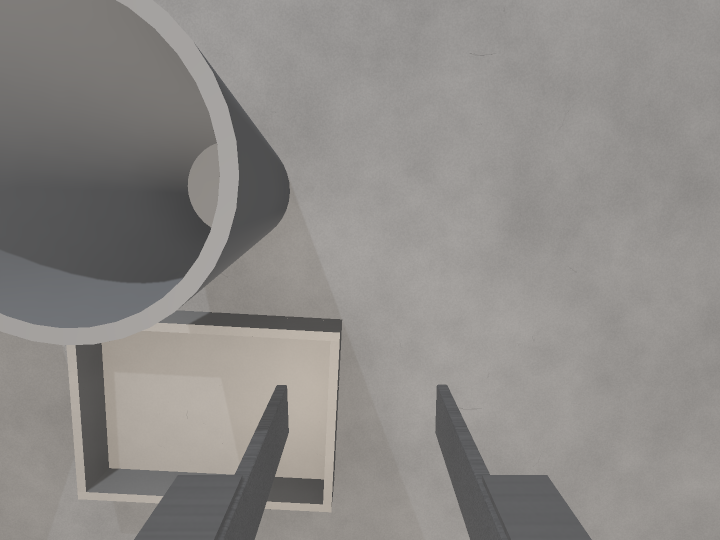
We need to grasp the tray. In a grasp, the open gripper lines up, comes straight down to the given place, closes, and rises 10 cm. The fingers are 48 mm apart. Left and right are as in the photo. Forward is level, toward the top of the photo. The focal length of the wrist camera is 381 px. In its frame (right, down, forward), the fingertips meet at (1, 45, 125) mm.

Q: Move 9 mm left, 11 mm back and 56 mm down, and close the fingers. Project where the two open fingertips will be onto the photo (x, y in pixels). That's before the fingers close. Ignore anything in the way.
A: (291, 367) and (392, 367)

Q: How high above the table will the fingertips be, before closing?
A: 5 mm

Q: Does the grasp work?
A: Yes.
